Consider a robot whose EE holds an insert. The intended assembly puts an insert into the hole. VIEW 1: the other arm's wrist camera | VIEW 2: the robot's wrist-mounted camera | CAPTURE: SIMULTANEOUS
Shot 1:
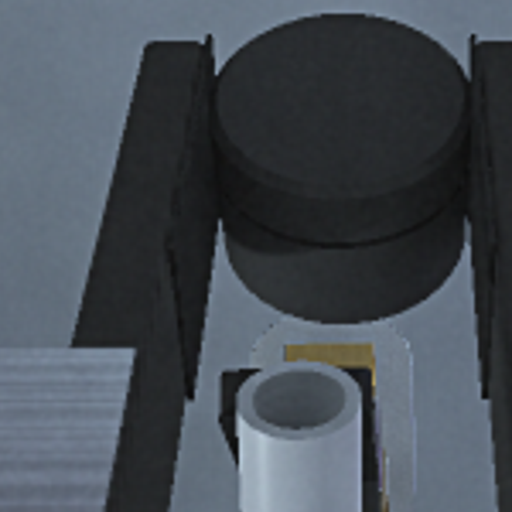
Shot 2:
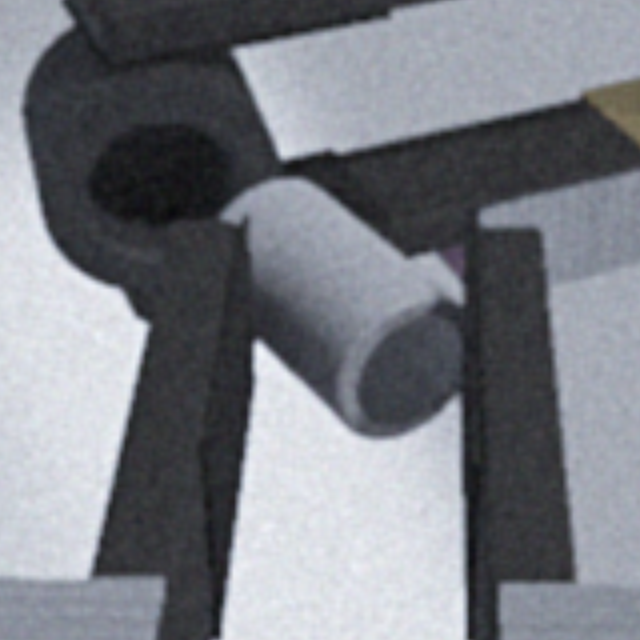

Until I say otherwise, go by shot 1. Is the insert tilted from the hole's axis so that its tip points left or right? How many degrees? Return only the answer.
Right, 2°
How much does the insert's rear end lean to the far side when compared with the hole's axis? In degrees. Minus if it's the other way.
-18
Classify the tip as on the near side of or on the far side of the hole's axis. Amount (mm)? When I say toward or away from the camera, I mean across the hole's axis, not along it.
Near side, 8 mm
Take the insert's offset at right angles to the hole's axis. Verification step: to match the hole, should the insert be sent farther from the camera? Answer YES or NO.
YES
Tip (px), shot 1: (299, 398)
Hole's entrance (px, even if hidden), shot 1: (345, 226)
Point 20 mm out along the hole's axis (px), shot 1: (348, 320)
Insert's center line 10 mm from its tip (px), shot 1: (300, 455)
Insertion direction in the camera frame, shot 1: [0.01, -0.71, -0.70]
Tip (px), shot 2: (271, 248)
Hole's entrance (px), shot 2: (163, 192)
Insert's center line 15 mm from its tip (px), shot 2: (341, 311)
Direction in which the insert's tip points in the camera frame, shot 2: [-0.57, -0.46, 0.68]
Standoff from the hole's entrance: 27 mm
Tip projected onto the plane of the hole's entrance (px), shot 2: (226, 137)
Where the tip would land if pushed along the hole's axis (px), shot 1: (289, 278)
